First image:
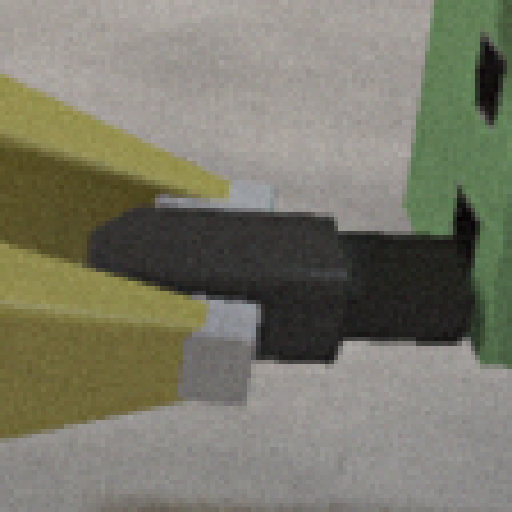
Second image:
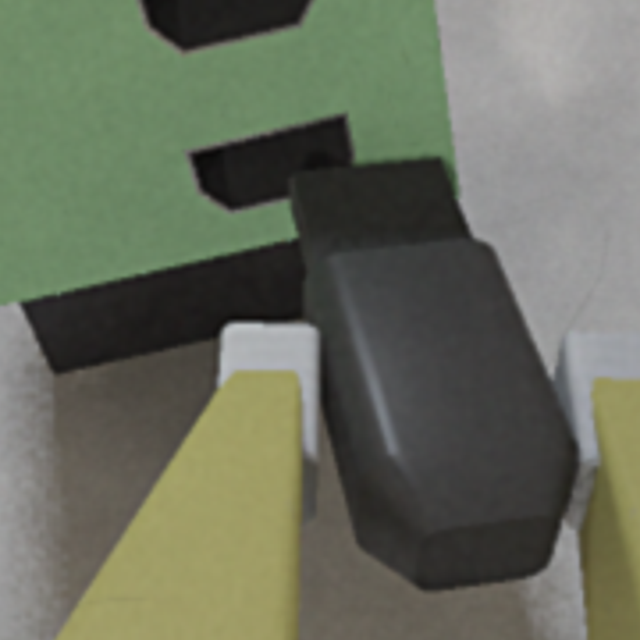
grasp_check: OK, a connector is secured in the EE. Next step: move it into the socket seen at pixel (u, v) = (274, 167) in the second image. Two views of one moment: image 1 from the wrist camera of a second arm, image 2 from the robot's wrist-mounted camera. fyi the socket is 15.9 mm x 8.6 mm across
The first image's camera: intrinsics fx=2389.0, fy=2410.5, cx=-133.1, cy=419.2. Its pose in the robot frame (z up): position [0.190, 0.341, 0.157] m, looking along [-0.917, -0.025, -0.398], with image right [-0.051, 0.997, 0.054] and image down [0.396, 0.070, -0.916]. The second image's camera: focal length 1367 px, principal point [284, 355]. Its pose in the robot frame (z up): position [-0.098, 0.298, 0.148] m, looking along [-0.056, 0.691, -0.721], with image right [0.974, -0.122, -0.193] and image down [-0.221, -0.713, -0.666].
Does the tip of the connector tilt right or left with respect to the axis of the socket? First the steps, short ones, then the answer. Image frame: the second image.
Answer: Tip at [363, 194]
30 mm back along its center line: [435, 406]
If it were straight, that would be at [418, 409]
The difference has a component of 17.2 px right
At about 11.38 px/mm, that's 17.2 / 11.38 = 1.5 mm
Its tail end leans asin(1.5 / 30) = 3° that way, so its tip points left
So: Left
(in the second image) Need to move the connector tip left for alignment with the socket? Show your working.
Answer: Tip at [363, 194], socket at [274, 167]
Gap along the axis ≈ 1.4 mm
Pushed straight in, it lands at [361, 186]
Its miss has a component of 80.7 px right
Scale that way ≈ 9.73 px/mm
Offset = 80.7 / 9.73 = 8.3 mm
So: Yes
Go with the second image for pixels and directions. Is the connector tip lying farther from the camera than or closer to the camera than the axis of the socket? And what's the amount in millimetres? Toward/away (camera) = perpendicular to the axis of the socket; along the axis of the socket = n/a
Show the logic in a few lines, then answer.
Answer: The second image: tip at [363, 194], socket at [274, 167]
The first image: tip at [458, 295], socket at [464, 236]
Let g be the gap along the axis, d the offset away from the second image's camera, and s the offset to the right in the second image
s ≈ 8.3 mm
In the second image it looks 4.5 mm out along the axis: 0.62 g + 0.78 d - 0.04 s = 4.5
In the first image it looks 0.1 mm out along the axis: 0.98 g + 0.07 d - 0.2 s = 0.1
Solving: g = 1.4 mm, d = 5.1 mm
So: Farther, 5.1 mm
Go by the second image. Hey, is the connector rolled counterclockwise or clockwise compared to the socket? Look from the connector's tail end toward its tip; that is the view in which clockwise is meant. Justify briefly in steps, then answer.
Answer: Across its tip, its midline runs from [290, 202] to [436, 187]
Matched to the socket, that would run from [291, 214] to [436, 175]
So it's rolled about 11° clockwise
So: Clockwise
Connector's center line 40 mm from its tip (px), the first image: [140, 279]
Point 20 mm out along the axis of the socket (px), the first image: [307, 225]
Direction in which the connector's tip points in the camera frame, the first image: [1.00, 0.05, 0.02]
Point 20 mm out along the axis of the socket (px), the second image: [300, 302]
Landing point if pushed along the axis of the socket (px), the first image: [469, 296]
